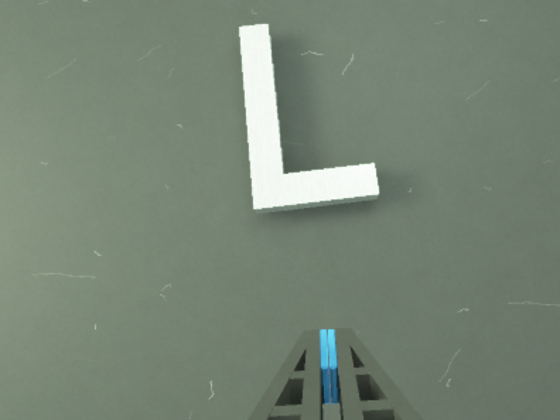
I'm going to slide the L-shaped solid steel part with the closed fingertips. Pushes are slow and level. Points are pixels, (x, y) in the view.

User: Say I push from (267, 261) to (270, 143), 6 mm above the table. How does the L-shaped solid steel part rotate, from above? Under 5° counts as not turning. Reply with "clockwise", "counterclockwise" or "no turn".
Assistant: clockwise

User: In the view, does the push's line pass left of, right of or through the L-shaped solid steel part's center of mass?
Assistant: Left of it

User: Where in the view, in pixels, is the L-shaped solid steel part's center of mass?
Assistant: (283, 136)

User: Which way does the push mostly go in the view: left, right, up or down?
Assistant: up
